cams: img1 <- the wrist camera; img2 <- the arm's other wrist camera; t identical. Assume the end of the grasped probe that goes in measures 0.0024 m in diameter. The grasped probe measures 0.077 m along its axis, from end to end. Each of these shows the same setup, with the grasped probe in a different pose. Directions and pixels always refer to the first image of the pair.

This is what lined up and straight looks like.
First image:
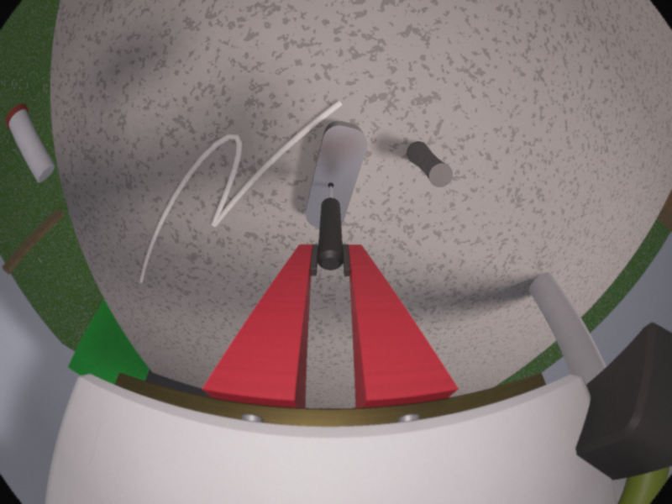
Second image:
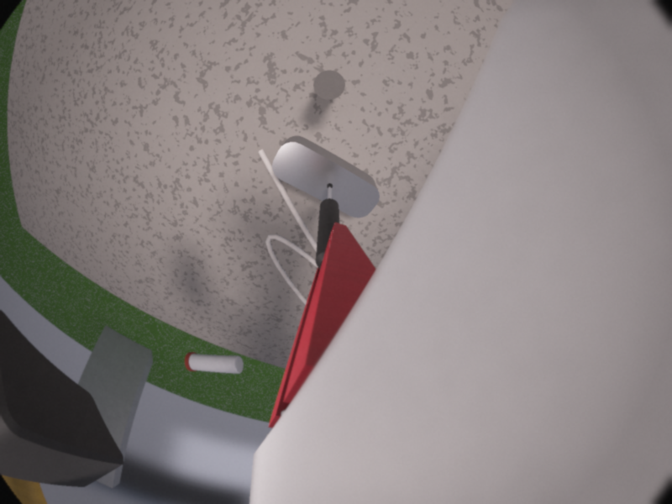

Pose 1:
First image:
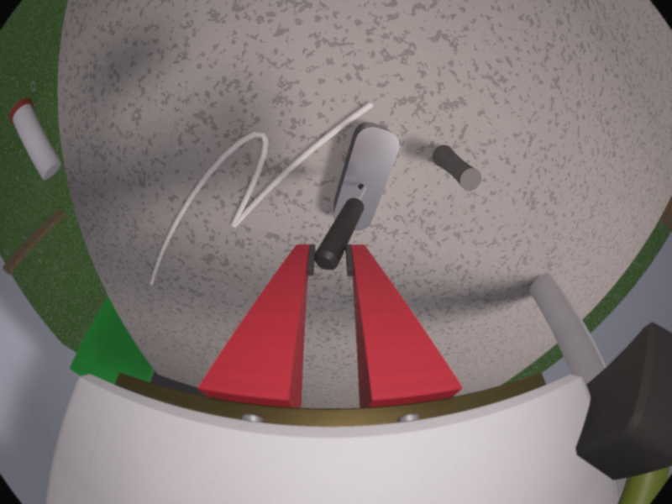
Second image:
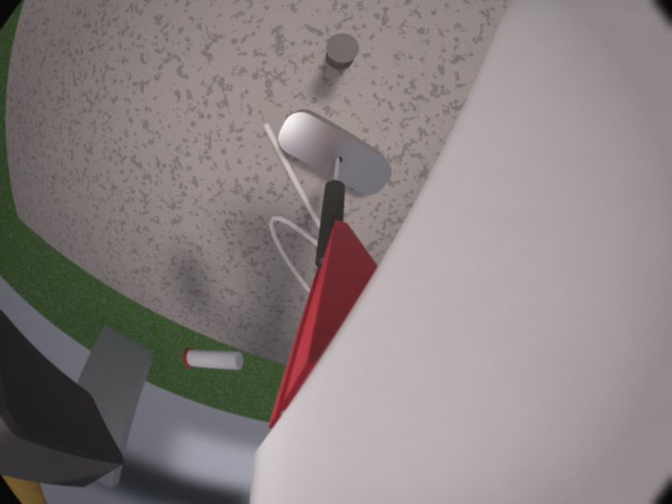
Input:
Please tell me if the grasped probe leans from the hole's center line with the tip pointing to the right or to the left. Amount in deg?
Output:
right, 19°

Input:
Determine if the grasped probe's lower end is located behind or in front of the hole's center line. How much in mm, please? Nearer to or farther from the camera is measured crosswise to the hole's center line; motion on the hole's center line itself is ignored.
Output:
in front, 0.9 mm

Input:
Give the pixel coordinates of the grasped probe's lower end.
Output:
(365, 186)

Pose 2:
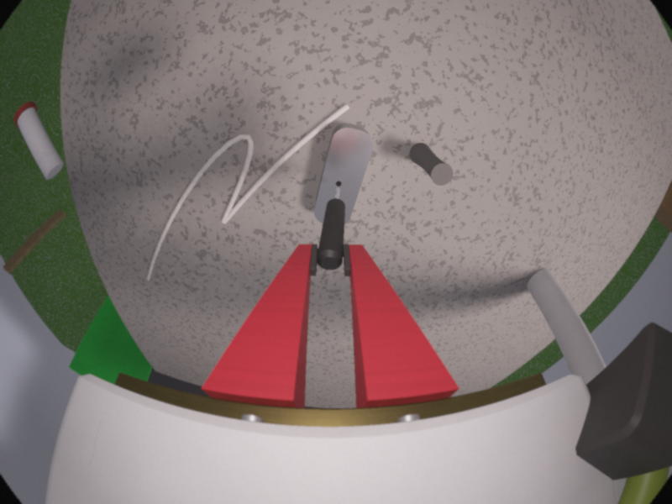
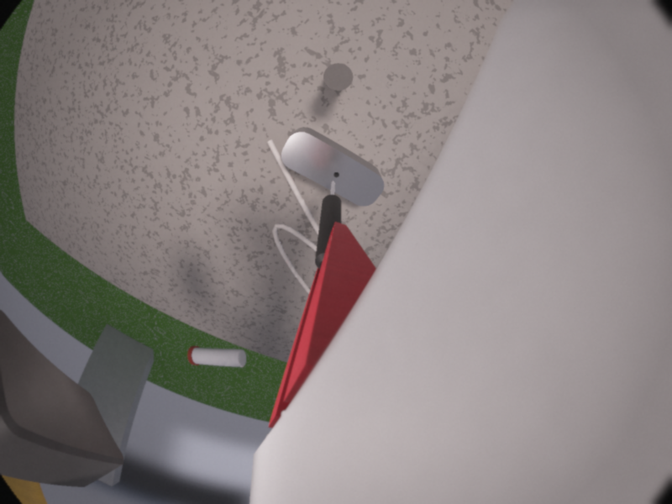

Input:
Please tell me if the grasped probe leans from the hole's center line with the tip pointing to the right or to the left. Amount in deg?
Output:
right, 4°

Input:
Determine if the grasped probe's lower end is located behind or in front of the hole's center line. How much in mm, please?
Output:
in front, 2.1 mm

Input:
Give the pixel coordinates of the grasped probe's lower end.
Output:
(338, 187)

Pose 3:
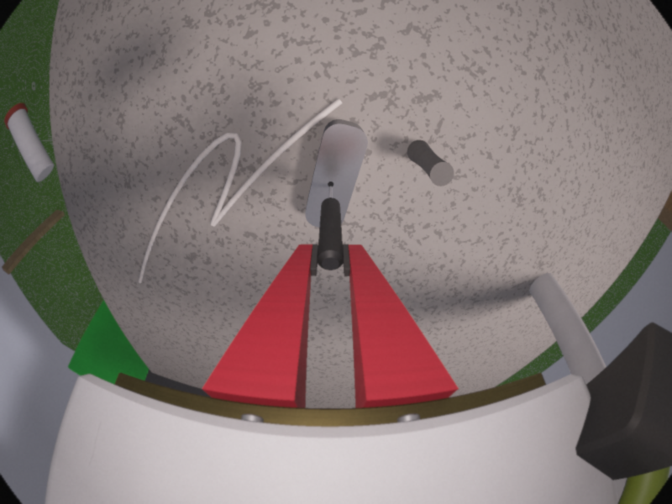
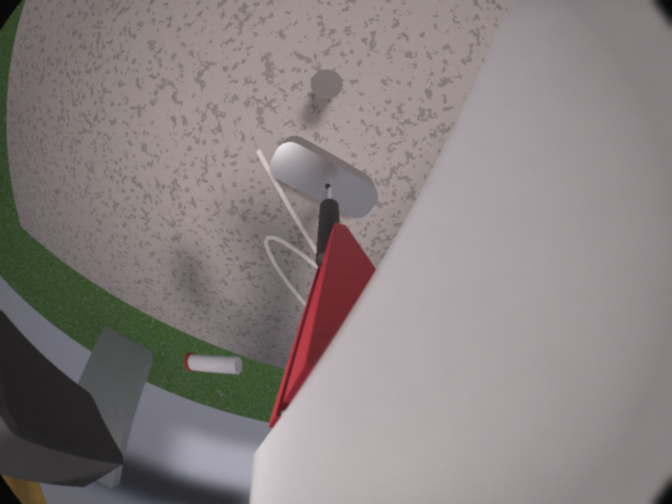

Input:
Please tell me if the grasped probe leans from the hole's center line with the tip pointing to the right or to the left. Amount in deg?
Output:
0°

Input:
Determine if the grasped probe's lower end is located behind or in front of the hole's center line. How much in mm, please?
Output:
behind, 1.3 mm

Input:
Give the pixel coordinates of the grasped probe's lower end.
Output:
(330, 186)

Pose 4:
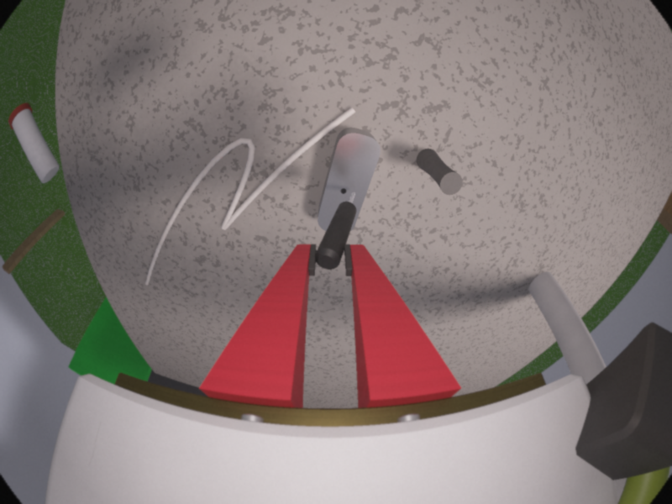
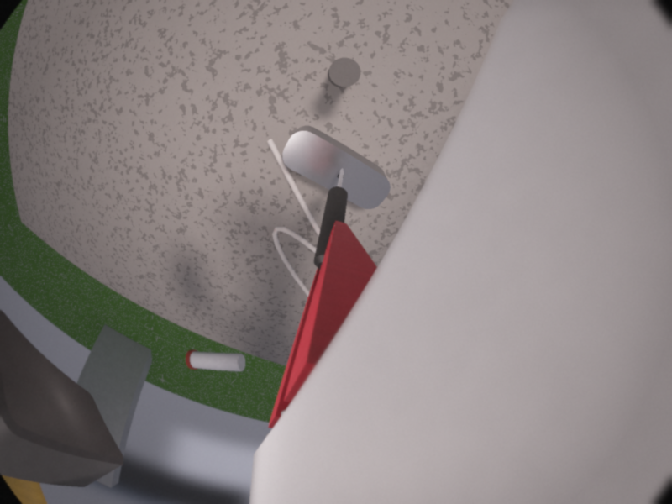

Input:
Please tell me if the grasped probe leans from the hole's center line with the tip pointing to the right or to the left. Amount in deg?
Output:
right, 12°

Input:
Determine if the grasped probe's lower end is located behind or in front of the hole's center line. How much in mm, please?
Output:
in front, 0.1 mm

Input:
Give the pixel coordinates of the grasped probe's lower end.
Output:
(354, 192)
